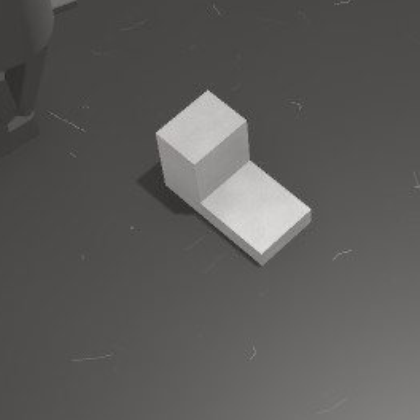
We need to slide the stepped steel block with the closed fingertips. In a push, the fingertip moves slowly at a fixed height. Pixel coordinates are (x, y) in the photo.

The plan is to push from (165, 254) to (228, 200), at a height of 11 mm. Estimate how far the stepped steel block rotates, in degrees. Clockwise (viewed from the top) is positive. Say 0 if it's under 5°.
-27
